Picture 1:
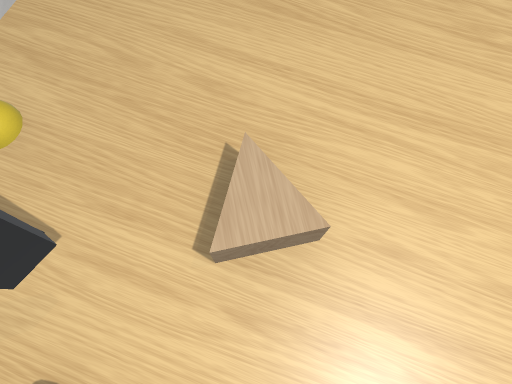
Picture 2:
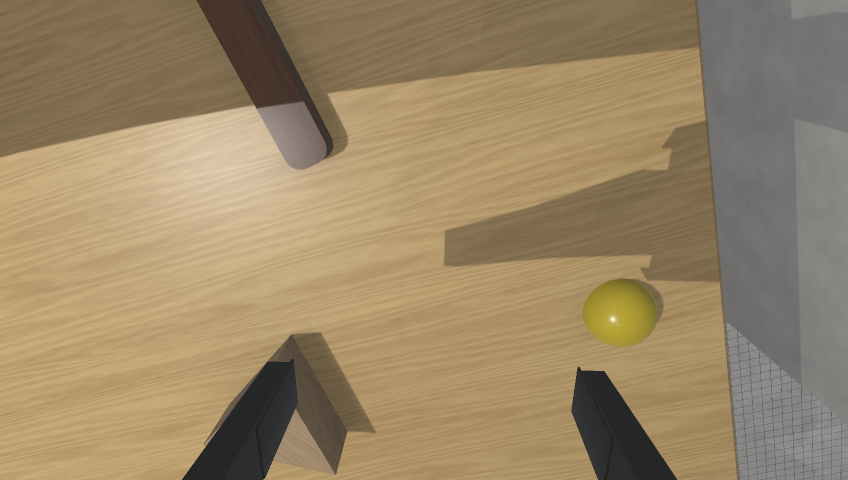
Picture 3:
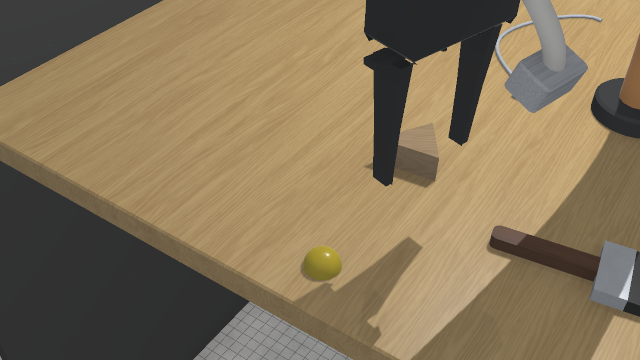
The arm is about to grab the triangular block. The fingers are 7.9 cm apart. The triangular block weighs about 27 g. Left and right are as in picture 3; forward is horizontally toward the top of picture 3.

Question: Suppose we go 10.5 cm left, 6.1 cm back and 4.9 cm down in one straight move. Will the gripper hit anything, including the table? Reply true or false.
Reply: false
